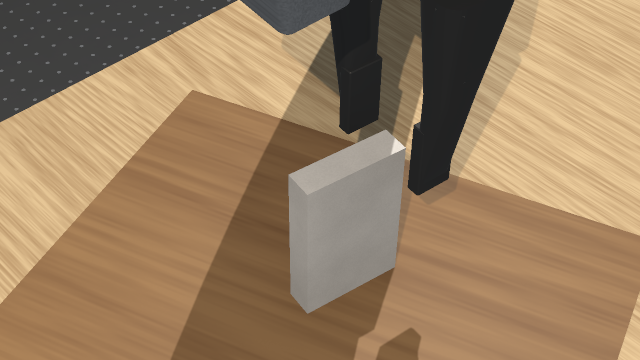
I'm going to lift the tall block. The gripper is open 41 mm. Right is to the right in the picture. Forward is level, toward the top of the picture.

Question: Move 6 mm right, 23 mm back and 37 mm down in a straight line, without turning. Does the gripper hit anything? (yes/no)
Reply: yes
